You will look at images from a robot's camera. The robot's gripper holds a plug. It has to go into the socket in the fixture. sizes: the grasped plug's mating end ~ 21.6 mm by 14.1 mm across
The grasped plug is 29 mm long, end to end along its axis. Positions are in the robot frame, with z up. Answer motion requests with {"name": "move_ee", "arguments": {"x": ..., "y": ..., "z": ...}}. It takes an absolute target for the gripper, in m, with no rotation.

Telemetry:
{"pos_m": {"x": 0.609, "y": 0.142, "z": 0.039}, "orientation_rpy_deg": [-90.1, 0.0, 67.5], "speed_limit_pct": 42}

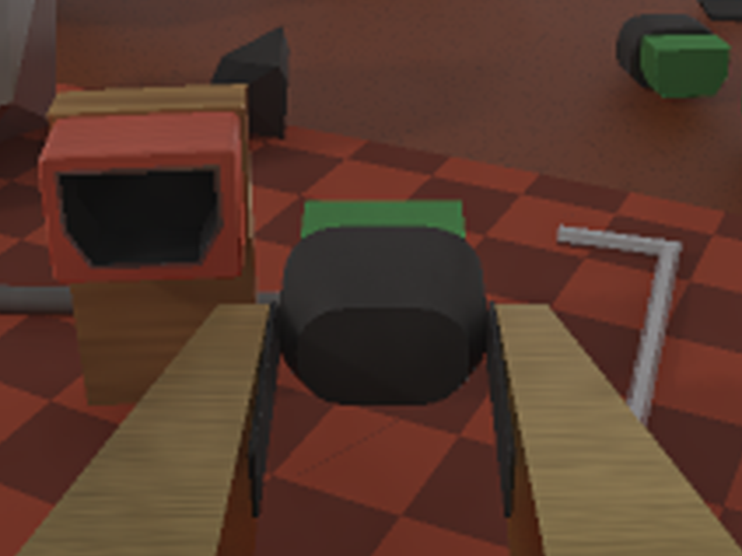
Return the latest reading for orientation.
[-90.1, 0.0, 67.5]
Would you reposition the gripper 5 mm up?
{"name": "move_ee", "arguments": {"x": 0.609, "y": 0.142, "z": 0.044}}
